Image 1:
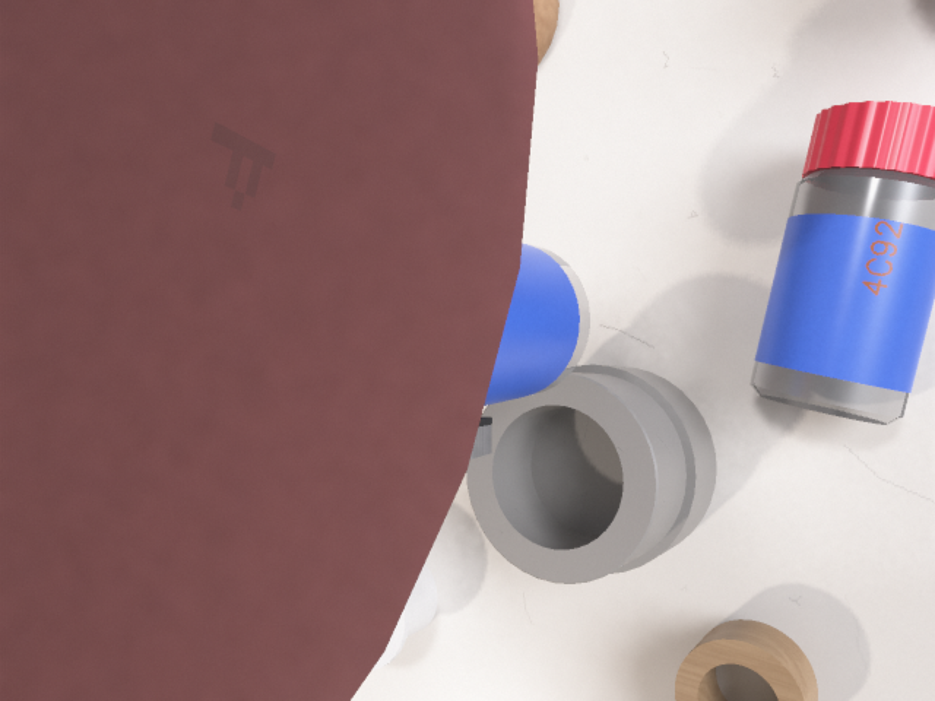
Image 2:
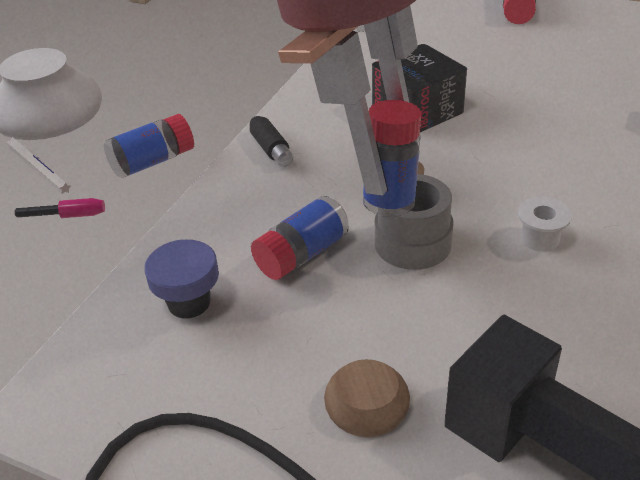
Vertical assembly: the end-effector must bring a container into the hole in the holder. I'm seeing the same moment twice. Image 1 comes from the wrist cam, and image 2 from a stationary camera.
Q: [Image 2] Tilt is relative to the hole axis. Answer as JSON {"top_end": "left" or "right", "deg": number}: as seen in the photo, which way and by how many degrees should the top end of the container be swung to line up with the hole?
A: {"top_end": "left", "deg": 2.6}

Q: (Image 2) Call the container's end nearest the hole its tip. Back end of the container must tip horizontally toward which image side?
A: Left

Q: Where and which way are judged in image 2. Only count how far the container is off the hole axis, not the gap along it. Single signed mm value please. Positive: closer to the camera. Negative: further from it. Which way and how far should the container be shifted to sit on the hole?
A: -27.8

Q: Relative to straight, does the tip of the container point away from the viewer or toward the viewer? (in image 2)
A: toward

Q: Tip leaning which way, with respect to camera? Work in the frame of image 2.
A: Toward the camera.

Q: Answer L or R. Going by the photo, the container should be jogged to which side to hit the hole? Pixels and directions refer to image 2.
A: R

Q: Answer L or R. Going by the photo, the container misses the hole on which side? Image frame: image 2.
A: L
